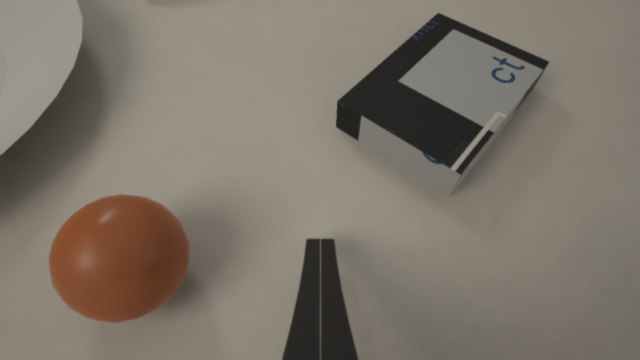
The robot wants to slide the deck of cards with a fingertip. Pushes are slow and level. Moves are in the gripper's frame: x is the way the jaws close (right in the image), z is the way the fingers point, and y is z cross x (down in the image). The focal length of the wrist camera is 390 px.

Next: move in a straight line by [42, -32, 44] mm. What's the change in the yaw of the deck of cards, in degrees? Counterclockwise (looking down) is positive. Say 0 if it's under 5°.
0

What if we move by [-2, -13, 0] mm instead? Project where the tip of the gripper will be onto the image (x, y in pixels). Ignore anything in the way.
[315, 209]

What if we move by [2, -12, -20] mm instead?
[328, 238]
